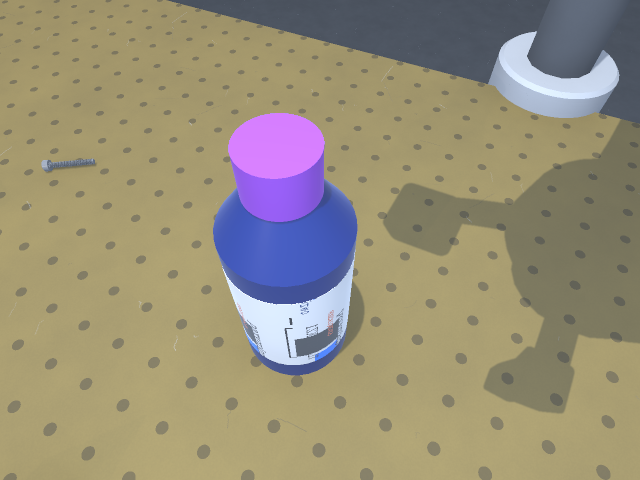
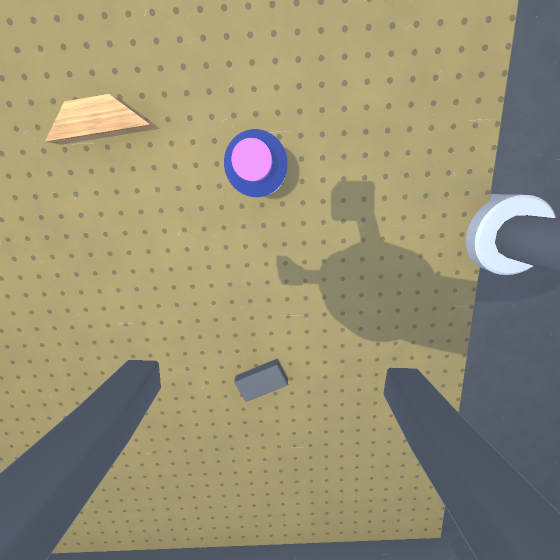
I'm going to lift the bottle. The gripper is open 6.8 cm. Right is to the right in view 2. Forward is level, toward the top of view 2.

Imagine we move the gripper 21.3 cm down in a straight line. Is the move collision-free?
Yes
